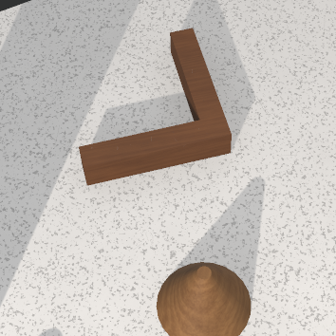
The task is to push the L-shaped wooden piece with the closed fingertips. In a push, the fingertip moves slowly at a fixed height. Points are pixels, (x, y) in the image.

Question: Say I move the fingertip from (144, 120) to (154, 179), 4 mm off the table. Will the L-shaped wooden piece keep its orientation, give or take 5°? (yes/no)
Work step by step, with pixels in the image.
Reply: In the image, it goes mostly down.
The center of mass is at (174, 118). Projected to the push's height, it's at (174, 125).
The push's line passes left of the center of mass.
Pushing down, left of the center of mass, turns it counterclockwise.
Answer: no
